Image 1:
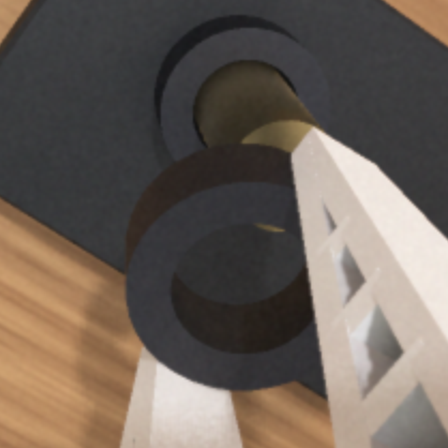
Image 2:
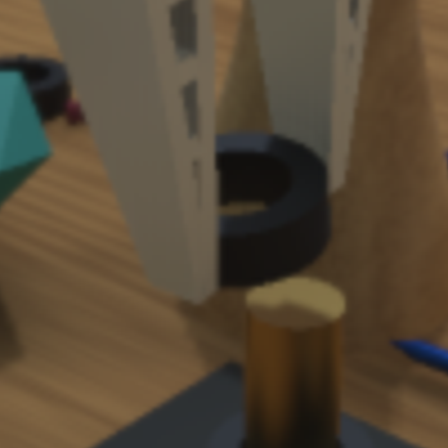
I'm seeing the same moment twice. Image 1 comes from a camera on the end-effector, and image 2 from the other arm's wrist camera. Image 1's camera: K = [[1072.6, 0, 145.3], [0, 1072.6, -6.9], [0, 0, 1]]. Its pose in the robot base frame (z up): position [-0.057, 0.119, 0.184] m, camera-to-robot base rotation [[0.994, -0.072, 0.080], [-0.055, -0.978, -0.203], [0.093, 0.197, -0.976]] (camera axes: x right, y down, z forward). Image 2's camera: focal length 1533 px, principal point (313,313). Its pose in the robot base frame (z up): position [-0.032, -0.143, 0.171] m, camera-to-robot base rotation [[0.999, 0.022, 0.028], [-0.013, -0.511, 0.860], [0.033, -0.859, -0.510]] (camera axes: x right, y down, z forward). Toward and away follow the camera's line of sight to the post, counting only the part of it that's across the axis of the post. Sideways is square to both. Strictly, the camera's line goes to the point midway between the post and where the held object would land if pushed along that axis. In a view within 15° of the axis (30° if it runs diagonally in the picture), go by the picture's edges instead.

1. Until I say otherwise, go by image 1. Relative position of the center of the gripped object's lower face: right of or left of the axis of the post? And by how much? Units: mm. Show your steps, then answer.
Leading end at (238,243), post at (285,176)
Gap along the axis ≈ 13.1 mm
Pushed straight on, it lands at (221,202)
Its miss has a component of 68.5 px left
Scale that way ≈ 7.46 px/mm
Offset = 68.5 / 7.46 = 9.2 mm
So: 9.2 mm left
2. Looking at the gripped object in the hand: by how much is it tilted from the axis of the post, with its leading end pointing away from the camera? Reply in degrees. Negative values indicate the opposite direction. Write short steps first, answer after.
Leading end at (238,243)
10 mm back along its center line: (247,292)
If it were straight, that would be at (254,281)
The difference has a component of 6.6 px farther from the camera
At about 8.07 px/mm, that's 6.6 / 8.07 = 0.8 mm
Its rear end leans asin(0.8 / 10) = 5° that way, so its leading end points closer to the camera
So: -5
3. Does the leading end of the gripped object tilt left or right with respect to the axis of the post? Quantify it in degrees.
7° right
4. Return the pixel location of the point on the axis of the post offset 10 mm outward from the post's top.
(302,205)
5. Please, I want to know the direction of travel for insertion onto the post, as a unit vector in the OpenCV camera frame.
[-0.09, -0.20, 0.98]
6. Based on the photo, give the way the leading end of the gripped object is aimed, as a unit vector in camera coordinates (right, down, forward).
[-0.01, -0.32, 0.95]
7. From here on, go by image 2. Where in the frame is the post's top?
(295,302)
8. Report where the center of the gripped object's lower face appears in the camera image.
(239,235)
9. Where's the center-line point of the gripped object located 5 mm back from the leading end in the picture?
(237,207)
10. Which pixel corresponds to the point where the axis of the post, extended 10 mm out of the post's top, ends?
(297,245)
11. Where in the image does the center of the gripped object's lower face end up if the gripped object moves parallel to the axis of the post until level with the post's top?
(239,310)
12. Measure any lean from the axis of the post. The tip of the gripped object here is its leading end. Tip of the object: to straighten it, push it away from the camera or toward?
Toward
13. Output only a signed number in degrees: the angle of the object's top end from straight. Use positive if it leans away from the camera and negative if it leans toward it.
-7
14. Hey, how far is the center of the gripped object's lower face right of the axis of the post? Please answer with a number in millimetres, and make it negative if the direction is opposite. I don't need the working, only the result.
-8.8
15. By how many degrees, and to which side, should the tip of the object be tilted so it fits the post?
5° to the left
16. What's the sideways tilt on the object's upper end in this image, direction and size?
Left, 5°
